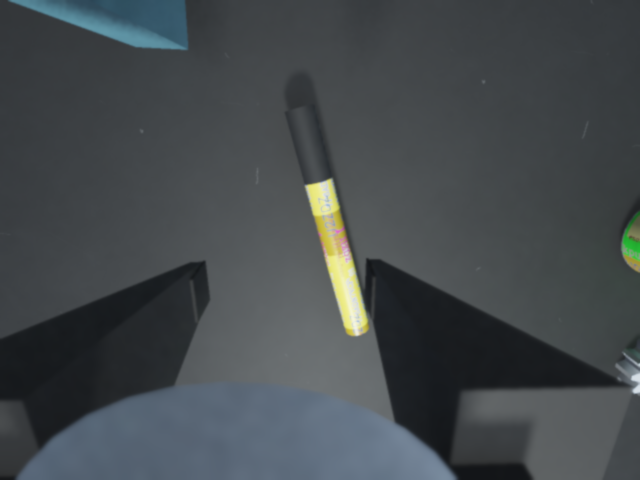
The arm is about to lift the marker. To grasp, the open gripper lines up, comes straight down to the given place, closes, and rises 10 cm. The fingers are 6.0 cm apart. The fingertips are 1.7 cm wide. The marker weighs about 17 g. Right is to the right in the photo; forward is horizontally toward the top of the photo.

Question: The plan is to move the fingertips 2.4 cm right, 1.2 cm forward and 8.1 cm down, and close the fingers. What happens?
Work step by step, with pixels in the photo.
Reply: Open fingertips: (285, 199) and (387, 198)
Their height above the table: 0.5 cm
Way in: clear.
The fingers overlap it by 1.1 cm from their tips.
Width at the pads: 1.8 cm
Once gripped, the pads press on it head-on.
Weight: about 17 g
Center of mass: (331, 229), 1.8 cm horizontally from the middle of where it's gripped
The pads can hold that.
Answer: It's held firmly, and lifts cleanly.

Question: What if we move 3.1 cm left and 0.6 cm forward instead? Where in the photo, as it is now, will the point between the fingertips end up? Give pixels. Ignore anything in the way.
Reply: (204, 266)

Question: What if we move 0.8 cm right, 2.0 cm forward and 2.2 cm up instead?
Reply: (306, 250)

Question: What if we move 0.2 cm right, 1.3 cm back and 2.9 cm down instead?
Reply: (296, 277)

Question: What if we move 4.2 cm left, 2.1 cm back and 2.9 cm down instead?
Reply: (202, 293)

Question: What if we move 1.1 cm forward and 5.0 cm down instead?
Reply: (292, 215)

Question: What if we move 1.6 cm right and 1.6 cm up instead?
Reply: (331, 299)

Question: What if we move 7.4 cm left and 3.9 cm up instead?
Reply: (12, 343)
